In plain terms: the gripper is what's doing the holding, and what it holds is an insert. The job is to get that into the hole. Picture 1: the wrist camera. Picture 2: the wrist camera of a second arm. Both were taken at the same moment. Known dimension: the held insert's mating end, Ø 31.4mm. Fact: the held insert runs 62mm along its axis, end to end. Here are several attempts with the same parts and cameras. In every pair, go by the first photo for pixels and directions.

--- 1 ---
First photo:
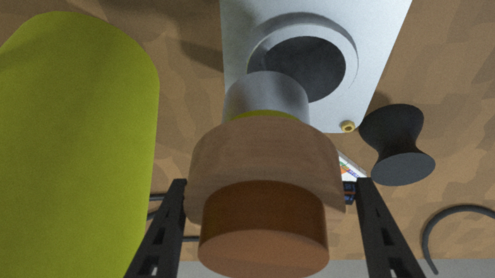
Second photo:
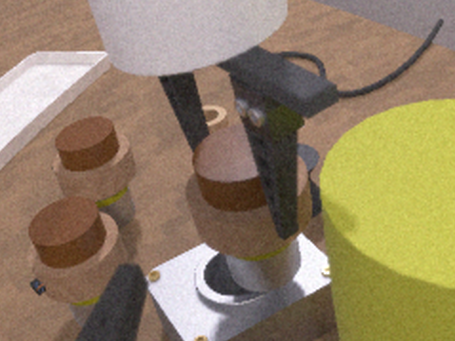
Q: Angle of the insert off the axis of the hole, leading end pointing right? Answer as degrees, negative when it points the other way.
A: 1

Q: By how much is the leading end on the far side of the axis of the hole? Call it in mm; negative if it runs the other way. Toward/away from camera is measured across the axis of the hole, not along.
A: 7

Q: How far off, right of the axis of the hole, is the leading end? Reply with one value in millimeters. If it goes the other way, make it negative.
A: -14

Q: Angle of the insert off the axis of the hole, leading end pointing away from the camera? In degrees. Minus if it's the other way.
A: 3

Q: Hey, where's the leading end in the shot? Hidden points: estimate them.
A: [265, 103]

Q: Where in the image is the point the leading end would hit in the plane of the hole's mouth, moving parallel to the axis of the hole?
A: [265, 89]

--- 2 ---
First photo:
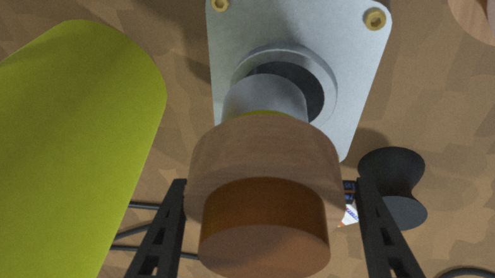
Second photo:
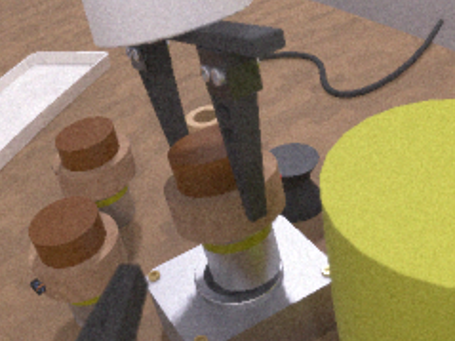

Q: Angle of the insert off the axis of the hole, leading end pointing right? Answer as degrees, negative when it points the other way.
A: -10

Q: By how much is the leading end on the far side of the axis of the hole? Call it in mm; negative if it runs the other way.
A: 3

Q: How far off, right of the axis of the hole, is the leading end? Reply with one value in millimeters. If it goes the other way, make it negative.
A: -6

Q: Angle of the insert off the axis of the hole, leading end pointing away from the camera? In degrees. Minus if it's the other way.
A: 2

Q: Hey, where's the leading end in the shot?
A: [264, 106]

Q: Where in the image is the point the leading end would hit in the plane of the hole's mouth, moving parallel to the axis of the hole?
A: [266, 100]
